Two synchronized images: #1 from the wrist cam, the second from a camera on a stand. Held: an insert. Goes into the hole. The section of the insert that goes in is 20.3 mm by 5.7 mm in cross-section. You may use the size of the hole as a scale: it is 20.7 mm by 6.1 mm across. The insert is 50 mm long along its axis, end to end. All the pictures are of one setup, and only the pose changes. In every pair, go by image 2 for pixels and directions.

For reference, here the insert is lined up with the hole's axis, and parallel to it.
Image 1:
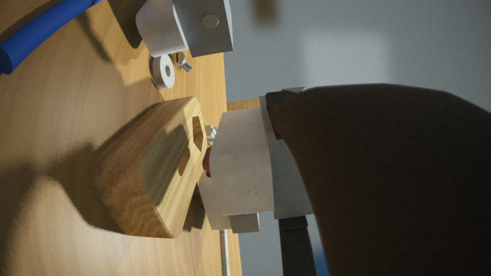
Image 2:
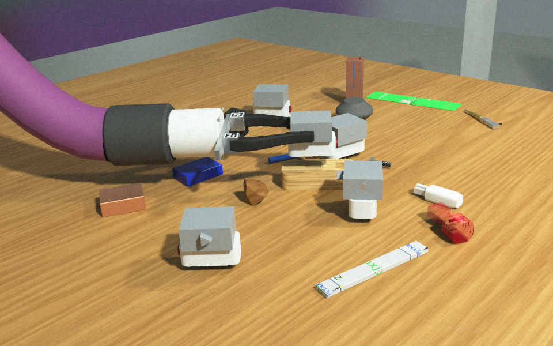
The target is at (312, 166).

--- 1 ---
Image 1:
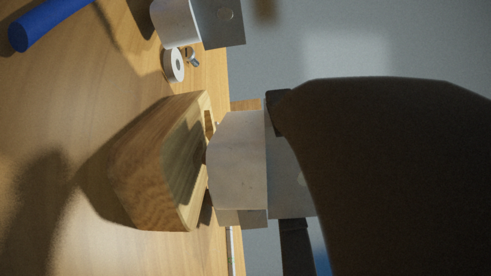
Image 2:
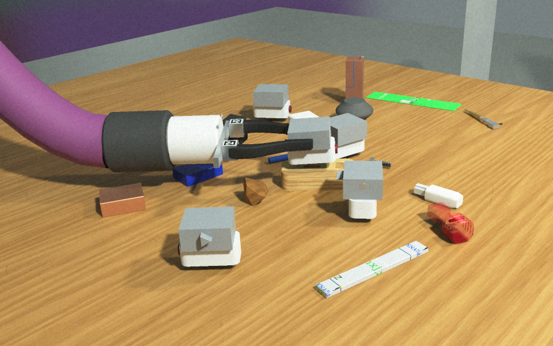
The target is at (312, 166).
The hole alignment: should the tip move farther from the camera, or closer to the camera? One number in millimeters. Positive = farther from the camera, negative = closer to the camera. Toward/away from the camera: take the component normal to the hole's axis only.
1
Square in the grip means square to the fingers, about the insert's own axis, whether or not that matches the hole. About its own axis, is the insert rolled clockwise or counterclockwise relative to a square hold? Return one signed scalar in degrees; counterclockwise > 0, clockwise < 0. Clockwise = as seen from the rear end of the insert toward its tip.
-4
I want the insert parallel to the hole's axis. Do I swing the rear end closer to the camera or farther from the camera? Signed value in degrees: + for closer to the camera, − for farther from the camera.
-3
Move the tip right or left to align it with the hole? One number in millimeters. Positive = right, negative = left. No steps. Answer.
-1
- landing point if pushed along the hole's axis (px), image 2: (313, 166)

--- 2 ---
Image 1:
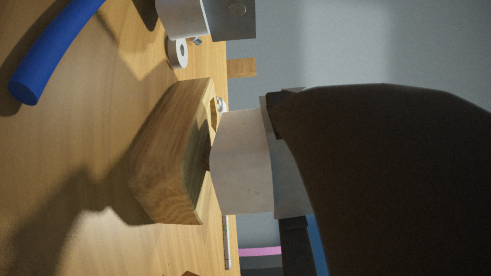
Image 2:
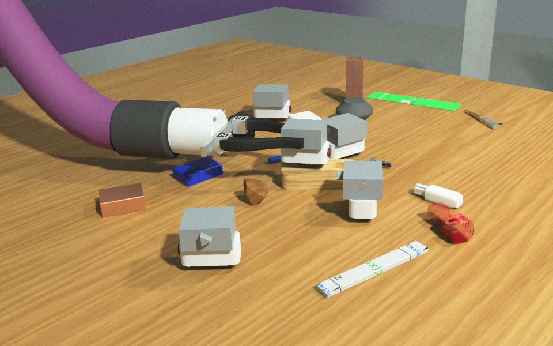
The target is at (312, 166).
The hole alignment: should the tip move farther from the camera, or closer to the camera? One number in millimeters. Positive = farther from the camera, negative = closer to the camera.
-1
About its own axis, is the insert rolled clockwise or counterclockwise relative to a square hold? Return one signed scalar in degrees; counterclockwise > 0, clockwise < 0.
0
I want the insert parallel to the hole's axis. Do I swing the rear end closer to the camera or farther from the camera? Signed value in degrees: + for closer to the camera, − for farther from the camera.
3
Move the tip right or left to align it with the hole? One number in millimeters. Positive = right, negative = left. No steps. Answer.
8
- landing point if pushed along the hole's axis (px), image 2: (305, 166)

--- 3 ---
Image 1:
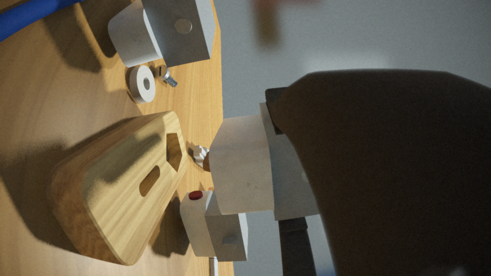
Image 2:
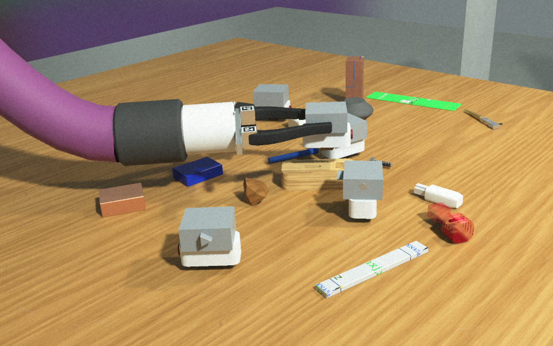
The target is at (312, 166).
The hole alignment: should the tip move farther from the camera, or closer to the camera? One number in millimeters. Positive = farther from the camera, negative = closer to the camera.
1
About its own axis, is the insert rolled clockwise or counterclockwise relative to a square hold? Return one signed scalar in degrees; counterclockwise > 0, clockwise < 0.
-8
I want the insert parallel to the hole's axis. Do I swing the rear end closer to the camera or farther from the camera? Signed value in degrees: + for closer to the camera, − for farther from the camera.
0
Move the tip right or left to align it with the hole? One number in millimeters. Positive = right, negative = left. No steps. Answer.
-17
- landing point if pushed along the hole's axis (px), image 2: (326, 166)
